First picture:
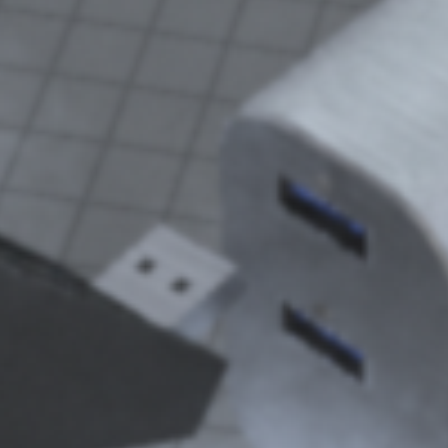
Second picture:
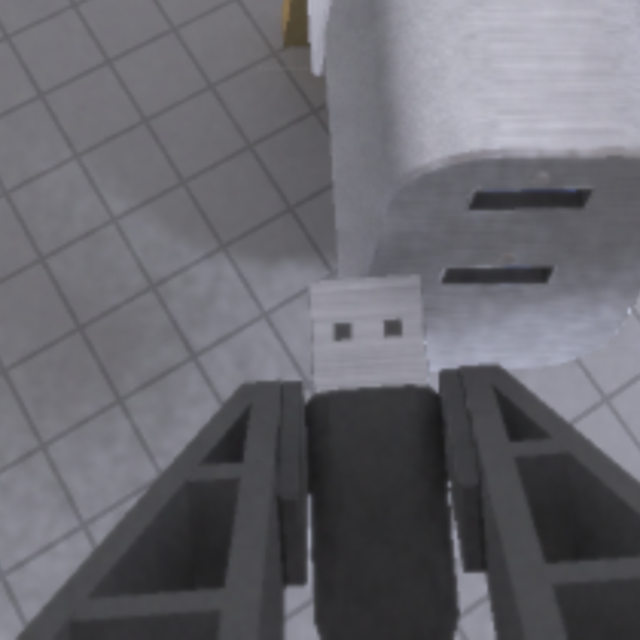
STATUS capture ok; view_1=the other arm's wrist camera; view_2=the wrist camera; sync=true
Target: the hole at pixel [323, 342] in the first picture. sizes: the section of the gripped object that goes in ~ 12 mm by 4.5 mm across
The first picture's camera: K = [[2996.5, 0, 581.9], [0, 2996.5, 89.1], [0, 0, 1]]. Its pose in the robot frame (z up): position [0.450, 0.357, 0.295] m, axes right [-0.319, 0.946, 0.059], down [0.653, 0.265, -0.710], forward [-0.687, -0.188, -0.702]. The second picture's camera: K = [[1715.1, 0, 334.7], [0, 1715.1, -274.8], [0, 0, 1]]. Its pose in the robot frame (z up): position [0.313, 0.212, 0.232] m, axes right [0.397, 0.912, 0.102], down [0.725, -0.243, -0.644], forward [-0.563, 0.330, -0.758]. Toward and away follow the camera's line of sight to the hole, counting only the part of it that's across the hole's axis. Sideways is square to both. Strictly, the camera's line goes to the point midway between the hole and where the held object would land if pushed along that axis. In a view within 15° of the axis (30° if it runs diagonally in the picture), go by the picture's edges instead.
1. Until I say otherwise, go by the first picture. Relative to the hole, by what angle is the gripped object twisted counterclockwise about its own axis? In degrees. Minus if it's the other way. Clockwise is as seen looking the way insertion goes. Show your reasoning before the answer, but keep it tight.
Across its leading end, its midline runs from (164, 235) to (243, 279)
Matched to the hole, that would run from (163, 230) to (245, 285)
So it's rolled about 8° counterclockwise
Answer: 8
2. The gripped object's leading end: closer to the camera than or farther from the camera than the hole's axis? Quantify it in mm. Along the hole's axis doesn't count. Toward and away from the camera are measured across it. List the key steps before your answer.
The first picture: leading end at (204, 257), hole at (323, 342)
The second picture: leading end at (364, 282), hole at (497, 275)
Let g be the gap along the axis, d the offset away from the first picture's camera, and s the offset downward in the first picture
s ≈ -15.2 mm
In the first picture it looks 3.9 mm out along the axis: 0.88 g + 0.48 d + 0.01 s = 3.9
In the second picture it looks -14.3 mm across the axis (right is positive): -0.7 d + 0.72 s = -14.3
Solving: g = 2.0 mm, d = 4.8 mm
Answer: 4.8 mm farther
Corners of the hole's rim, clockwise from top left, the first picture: (280, 298), (366, 357), (366, 386), (281, 327)
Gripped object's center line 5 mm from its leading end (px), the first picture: (172, 286)
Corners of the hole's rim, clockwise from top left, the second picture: (446, 267), (555, 266), (546, 283), (439, 285)
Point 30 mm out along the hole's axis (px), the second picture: (533, 565)
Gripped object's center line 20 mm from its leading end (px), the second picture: (377, 479)
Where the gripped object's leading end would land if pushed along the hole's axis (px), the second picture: (363, 264)
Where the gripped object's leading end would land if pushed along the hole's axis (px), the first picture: (216, 247)
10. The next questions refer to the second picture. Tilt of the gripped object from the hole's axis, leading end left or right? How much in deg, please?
1° right
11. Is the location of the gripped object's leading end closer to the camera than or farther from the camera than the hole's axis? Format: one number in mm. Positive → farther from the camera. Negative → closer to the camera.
-6.5
